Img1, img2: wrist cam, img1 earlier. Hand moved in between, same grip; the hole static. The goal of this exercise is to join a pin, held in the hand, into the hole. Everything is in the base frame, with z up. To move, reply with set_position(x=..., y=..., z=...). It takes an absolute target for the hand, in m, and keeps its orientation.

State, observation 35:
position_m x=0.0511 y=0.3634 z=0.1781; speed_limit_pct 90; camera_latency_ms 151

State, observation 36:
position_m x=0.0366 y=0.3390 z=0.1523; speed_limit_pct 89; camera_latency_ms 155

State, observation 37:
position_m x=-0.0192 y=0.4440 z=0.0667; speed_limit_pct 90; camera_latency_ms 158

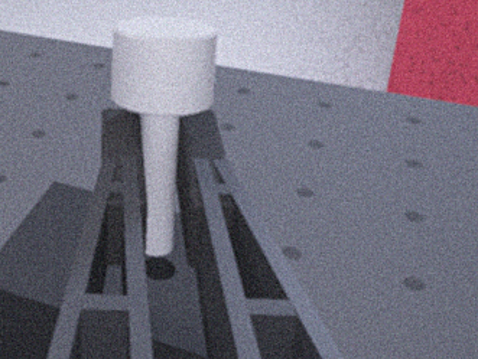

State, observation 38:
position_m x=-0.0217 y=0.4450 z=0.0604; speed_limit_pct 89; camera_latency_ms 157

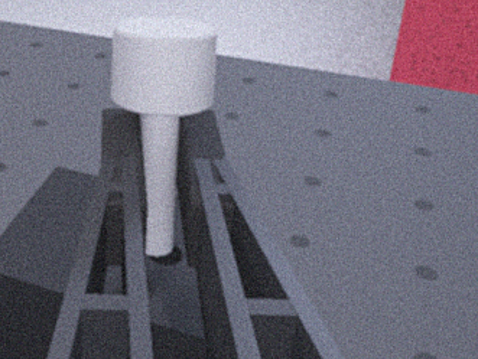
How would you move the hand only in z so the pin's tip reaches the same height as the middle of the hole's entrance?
set_position(x=-0.0217, y=0.4450, z=0.0561)
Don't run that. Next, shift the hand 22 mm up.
set_position(x=-0.0217, y=0.4450, z=0.0824)
